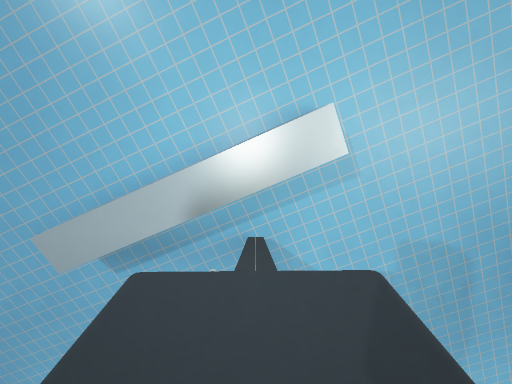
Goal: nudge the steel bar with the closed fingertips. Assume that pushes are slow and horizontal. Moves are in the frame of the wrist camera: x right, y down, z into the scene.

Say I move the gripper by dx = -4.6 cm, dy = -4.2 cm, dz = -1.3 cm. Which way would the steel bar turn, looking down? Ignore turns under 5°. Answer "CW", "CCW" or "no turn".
no turn

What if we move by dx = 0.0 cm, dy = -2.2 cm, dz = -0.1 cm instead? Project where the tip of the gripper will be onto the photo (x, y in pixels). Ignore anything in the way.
(255, 214)

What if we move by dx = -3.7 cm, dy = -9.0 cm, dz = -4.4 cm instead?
(169, 67)

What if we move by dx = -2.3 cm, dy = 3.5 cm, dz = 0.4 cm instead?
(220, 299)
